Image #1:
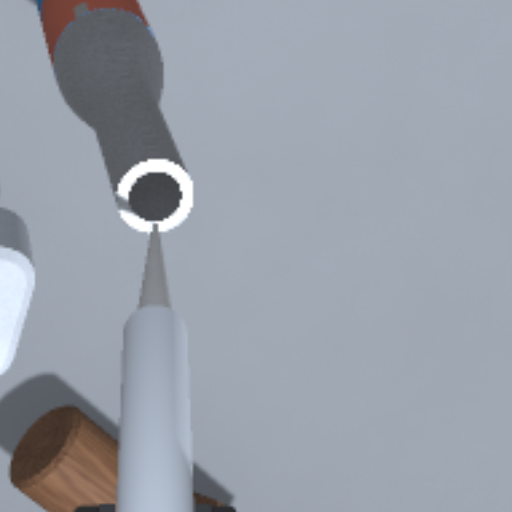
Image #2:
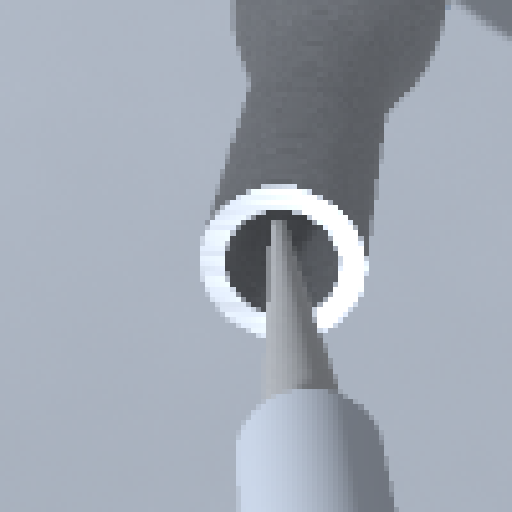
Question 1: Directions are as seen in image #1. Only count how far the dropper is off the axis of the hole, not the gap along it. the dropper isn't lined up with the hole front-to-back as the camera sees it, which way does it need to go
forward, toward the camera

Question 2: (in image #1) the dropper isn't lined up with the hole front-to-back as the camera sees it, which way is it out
back, away from the camera

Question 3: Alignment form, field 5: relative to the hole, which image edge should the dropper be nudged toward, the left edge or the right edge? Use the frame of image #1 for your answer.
Right edge

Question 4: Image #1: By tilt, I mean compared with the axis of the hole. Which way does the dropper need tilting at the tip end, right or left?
Left

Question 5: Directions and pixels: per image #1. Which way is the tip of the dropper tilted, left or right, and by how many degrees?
Right, 8 degrees

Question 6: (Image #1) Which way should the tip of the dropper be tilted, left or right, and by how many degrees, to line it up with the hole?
Left, 8 degrees
